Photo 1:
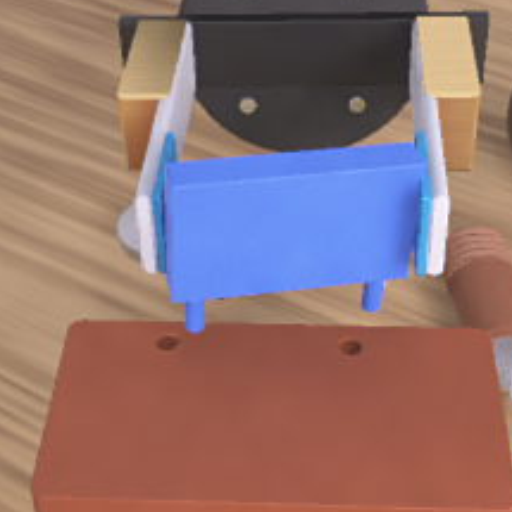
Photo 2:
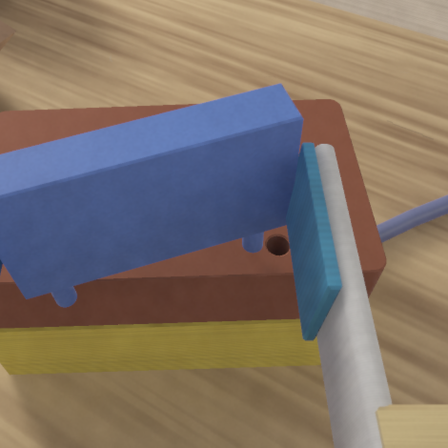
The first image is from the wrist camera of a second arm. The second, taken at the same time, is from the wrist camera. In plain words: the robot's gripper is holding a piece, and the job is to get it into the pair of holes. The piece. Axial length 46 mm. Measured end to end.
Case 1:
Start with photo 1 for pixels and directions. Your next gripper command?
Tilt the piece's tail end 3° left, pivoting on its leading end. Turn it 15° clockwise, as seen from its tail end. Move the piece 6.3 mm left and 7.8 mm towards the camera. Then guide it straight in.
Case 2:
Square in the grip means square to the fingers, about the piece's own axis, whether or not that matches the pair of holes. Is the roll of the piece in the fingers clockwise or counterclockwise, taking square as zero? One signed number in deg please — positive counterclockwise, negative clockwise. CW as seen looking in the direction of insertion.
16
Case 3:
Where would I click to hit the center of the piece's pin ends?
[283, 317]
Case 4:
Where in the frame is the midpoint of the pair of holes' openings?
[258, 343]
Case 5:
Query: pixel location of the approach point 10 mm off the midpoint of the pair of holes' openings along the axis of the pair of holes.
[258, 313]
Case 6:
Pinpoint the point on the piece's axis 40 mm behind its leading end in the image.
[294, 185]
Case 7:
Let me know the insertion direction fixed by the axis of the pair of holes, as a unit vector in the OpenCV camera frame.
[0.01, 0.73, 0.69]
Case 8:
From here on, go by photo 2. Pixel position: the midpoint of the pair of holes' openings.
[186, 248]
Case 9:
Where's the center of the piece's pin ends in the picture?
[161, 271]
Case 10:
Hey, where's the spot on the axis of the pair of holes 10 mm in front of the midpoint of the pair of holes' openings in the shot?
[185, 225]
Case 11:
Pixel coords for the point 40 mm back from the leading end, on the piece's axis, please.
[138, 162]
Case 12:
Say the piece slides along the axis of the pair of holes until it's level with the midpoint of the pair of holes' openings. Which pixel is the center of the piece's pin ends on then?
[162, 276]
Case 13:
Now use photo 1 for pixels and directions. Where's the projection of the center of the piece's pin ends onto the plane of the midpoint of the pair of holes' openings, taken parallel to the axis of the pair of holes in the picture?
[283, 324]
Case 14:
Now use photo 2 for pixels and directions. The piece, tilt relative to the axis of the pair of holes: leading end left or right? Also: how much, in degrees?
Right, 3°
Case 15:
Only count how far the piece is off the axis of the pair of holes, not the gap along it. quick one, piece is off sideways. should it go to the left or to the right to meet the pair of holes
to the right
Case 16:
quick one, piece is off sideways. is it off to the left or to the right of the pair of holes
to the left
